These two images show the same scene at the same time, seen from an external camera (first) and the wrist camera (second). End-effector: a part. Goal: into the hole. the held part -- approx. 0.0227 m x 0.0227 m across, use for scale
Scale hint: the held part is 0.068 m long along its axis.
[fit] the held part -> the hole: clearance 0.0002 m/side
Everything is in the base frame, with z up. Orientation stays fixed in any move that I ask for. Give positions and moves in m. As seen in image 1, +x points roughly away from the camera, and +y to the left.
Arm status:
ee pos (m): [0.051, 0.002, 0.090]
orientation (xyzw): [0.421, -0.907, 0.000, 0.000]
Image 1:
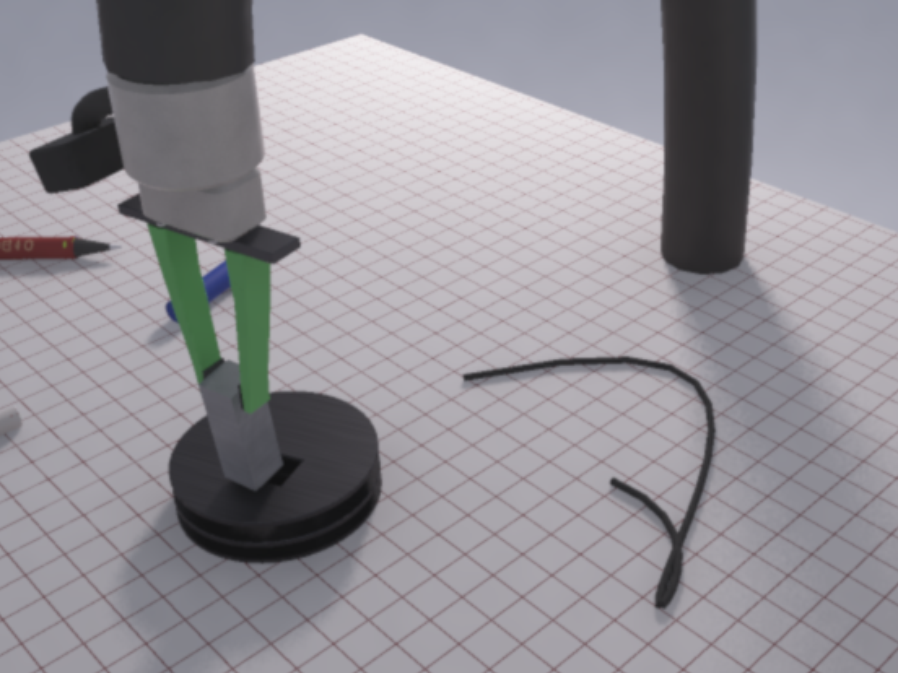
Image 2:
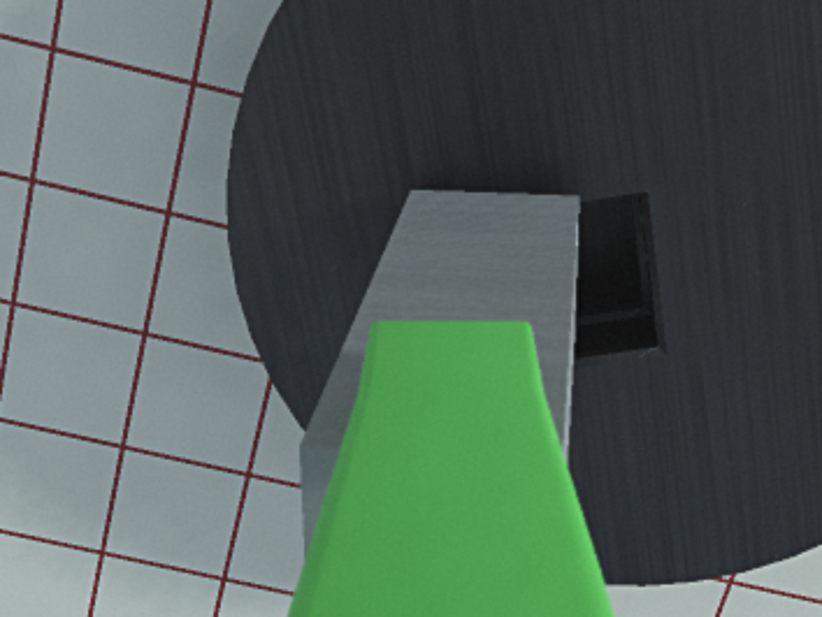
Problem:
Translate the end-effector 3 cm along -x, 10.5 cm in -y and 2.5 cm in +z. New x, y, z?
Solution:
[0.021, -0.103, 0.115]
